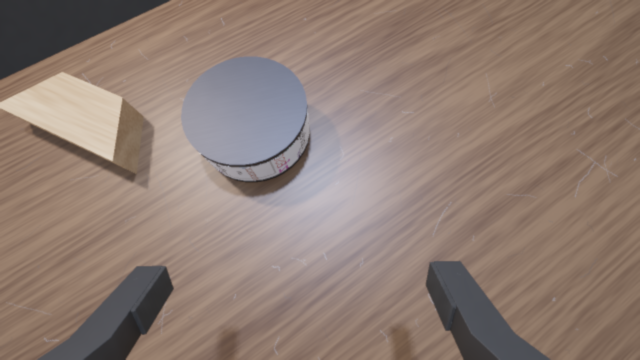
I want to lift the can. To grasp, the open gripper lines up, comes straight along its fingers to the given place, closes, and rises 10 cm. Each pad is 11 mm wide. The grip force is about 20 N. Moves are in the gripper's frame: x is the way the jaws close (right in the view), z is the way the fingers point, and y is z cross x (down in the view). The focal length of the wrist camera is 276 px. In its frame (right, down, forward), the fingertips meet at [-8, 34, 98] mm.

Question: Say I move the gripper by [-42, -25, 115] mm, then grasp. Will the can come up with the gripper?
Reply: Yes

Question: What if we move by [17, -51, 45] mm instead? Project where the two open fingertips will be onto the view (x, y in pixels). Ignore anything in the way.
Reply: [232, 106] and [448, 100]

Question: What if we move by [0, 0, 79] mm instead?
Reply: [233, 180] and [382, 177]

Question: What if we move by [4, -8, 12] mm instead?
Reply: [191, 238] and [431, 234]

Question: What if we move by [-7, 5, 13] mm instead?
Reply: [172, 261] and [396, 257]

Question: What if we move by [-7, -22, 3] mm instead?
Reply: [136, 221] and [412, 216]

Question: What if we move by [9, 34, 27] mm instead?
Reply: [233, 287] and [417, 285]
